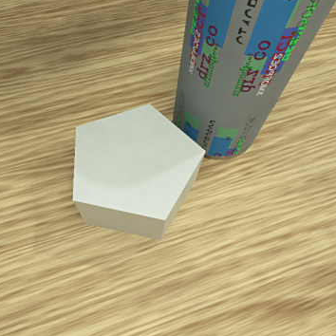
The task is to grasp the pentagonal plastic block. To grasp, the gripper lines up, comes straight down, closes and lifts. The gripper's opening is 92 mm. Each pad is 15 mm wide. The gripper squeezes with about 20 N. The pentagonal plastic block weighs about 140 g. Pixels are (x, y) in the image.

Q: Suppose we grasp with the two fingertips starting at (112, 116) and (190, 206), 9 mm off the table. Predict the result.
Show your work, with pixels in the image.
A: Way in: clear.
The fingers overlap it by 28 mm from their tips.
Width at the pads: 64 mm
Once gripped, the pads press on it about 20° from head-on.
Weight: about 140 g
Center of mass: (134, 172), 17 mm horizontally from the middle of where it's gripped
The pads can hold that.
Answer: It's held firmly, and lifts cleanly.
